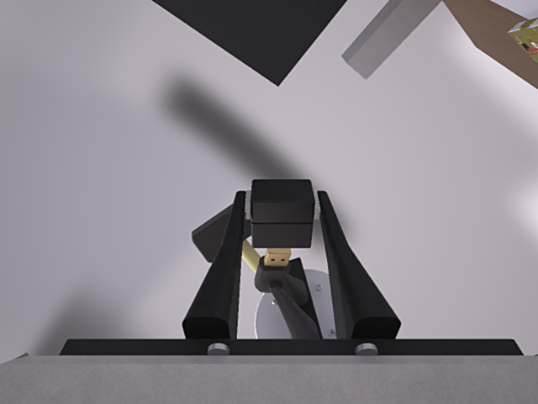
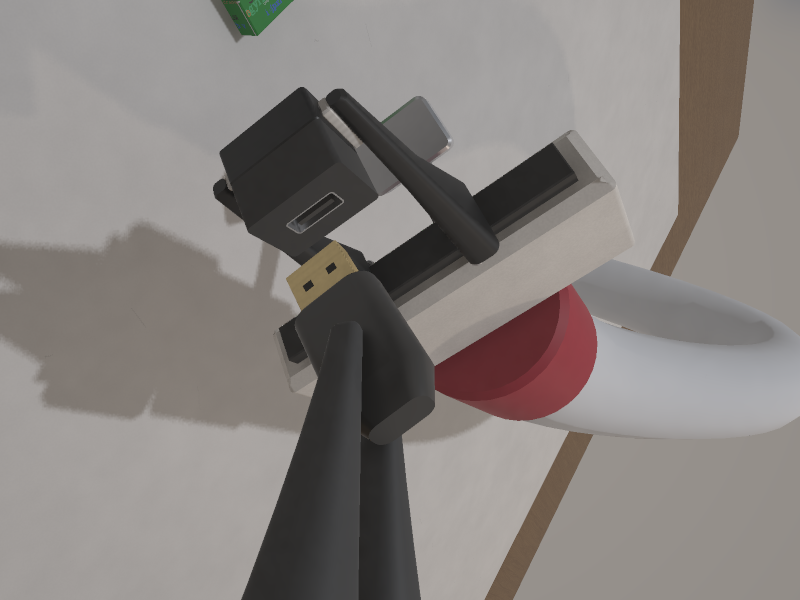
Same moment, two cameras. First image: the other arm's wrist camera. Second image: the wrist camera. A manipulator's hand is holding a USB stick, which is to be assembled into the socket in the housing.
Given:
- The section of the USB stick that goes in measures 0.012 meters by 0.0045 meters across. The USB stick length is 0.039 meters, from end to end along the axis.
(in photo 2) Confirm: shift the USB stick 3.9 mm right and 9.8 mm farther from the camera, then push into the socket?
Not yet. Tilt the USB stick's rear end 4° left and 15° farther from the camera, pivoting on its tip. Roll it 6° counterclockwise, as seen from its rear end. Then make that move, and push it straight in.
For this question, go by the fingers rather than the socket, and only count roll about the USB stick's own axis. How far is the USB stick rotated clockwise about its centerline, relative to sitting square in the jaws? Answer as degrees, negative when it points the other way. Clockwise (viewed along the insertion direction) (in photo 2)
-5
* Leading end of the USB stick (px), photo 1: x=279, y=249
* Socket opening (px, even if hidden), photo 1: x=280, y=234
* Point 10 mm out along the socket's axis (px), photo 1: x=280, y=251
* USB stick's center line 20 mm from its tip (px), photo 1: x=272, y=270
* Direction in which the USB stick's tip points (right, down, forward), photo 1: [0.17, -0.68, -0.71]
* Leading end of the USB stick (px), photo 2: x=316, y=264
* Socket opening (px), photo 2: x=315, y=213
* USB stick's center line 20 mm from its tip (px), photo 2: x=355, y=335
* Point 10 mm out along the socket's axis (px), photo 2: x=330, y=248
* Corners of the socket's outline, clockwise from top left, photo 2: x=286, y=225, x=331, y=192, x=343, y=201, x=299, y=233
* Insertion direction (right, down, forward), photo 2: [-0.39, -0.81, 0.44]
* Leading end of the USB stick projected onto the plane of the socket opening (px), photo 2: x=286, y=193
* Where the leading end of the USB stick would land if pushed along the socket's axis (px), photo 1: x=280, y=220
